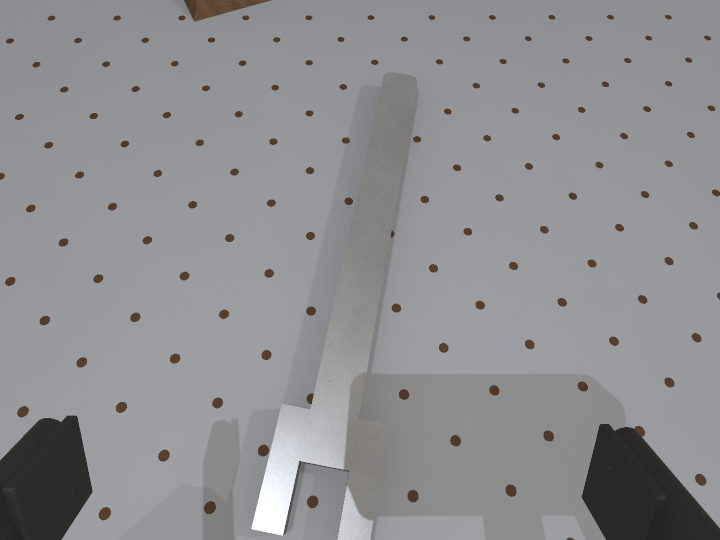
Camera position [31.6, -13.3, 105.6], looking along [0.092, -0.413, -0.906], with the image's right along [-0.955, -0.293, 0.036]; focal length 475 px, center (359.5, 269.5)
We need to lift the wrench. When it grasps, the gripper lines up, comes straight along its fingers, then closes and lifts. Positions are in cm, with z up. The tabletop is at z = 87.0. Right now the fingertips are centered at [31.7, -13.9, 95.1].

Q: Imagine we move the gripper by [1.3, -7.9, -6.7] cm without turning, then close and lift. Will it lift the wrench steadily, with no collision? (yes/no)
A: yes

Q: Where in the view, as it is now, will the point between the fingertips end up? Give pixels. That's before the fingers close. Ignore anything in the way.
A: [370, 257]

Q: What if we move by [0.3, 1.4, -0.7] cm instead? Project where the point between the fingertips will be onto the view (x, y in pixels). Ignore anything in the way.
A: [306, 524]

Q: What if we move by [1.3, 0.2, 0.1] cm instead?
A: [278, 444]
